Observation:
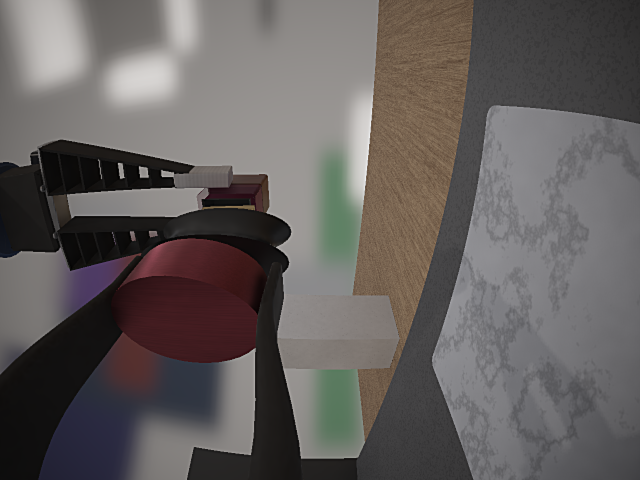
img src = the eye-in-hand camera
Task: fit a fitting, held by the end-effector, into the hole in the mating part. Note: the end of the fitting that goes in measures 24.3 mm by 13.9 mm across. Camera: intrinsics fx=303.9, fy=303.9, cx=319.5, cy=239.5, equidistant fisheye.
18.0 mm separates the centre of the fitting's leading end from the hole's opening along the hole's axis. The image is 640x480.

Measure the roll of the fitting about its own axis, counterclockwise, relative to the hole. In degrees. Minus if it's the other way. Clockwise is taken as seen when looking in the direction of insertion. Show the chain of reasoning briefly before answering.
Across its tip, its midline runs from (207, 219) to (254, 218)
Matched to the hole, that would run from (207, 219) to (254, 218)
So it's rolled about 0°
Answer: 0

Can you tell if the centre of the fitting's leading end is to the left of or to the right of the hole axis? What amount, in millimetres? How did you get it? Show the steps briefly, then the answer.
Tip at (230, 219), hole at (227, 213)
Gap along the axis ≈ 18.0 mm
Pushed straight in, it lands at (240, 204)
Its miss has a component of 14.8 px right
Scale that way ≈ 1.8 px/mm
Offset = 14.8 / 1.8 = 8.2 mm
Answer: 8.2 mm right

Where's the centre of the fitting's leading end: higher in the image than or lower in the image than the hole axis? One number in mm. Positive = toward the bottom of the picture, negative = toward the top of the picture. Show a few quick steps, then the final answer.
Tip at (230, 219), hole at (227, 213)
Gap along the axis ≈ 18.0 mm
Pushed straight in, it lands at (240, 204)
Its miss has a component of 8.9 px toward the top of the picture
Scale that way ≈ 1.77 px/mm
Offset = 8.9 / 1.77 = 5.0 mm
Answer: -5.0

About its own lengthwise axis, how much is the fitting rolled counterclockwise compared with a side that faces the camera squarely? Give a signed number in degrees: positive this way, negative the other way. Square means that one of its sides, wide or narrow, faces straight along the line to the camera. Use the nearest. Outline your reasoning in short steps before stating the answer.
Across its tip, its midline runs from (207, 219) to (254, 218)
Square to the camera, that would run from (209, 207) to (252, 230)
So it's rolled about 32° counterclockwise
Answer: 32
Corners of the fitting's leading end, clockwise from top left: (205, 206), (253, 205), (255, 231), (209, 232)
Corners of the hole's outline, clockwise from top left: (203, 200), (248, 200), (251, 226), (207, 225)
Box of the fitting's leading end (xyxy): [205, 205, 255, 232]
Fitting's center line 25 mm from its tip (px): (217, 245)
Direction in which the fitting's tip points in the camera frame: [-0.05, -0.46, 0.88]
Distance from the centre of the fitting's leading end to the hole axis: 9.7 mm
